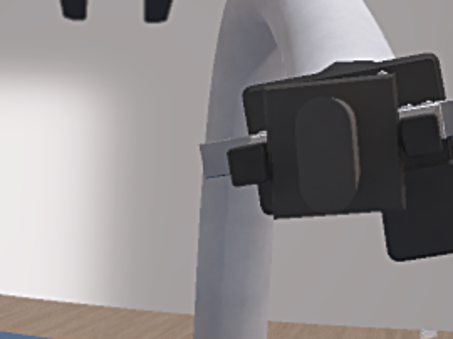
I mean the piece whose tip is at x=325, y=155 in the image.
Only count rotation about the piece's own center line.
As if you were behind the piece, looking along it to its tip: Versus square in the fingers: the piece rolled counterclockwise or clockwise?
counterclockwise
